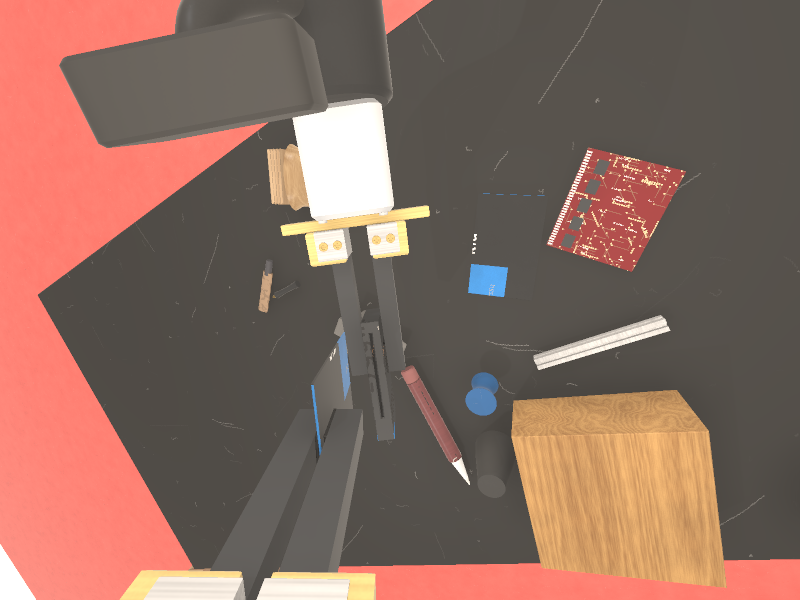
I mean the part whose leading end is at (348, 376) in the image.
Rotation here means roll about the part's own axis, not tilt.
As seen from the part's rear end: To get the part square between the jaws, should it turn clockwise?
yes

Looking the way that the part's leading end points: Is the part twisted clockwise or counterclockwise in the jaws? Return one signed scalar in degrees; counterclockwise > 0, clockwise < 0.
4.6

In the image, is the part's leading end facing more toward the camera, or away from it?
away
